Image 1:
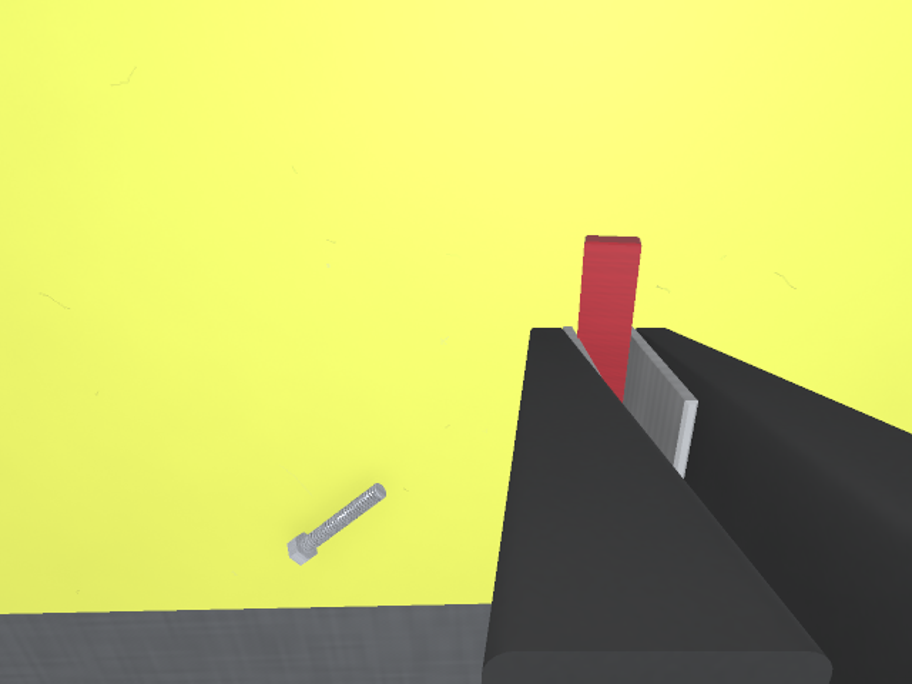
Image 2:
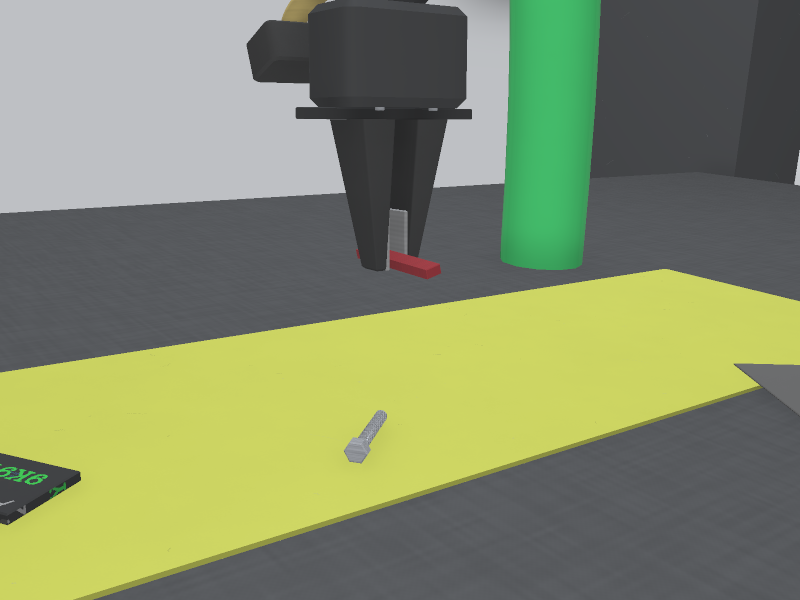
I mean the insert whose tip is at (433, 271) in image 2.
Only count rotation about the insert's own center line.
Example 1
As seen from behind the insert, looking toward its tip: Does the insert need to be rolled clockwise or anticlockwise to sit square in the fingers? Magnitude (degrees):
Anticlockwise, 14°
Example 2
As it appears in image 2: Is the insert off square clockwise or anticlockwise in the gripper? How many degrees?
Anticlockwise, 14°
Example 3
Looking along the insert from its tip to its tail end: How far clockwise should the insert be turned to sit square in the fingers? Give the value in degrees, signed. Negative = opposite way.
+14
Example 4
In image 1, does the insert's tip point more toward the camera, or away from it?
Away
